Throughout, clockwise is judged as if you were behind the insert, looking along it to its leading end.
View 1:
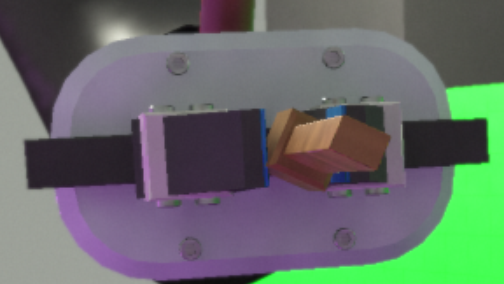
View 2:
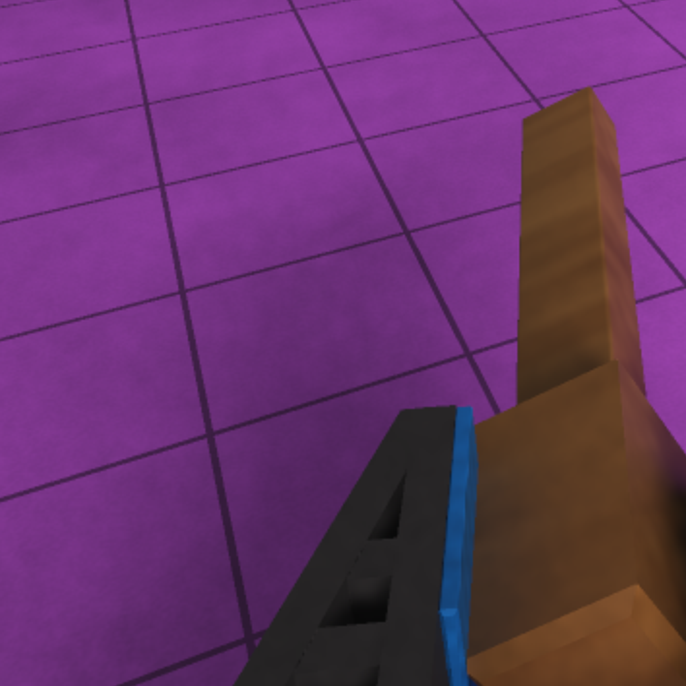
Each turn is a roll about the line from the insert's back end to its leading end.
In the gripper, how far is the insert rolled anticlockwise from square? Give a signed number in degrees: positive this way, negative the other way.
27

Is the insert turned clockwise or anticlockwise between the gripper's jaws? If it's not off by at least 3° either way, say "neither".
Anticlockwise
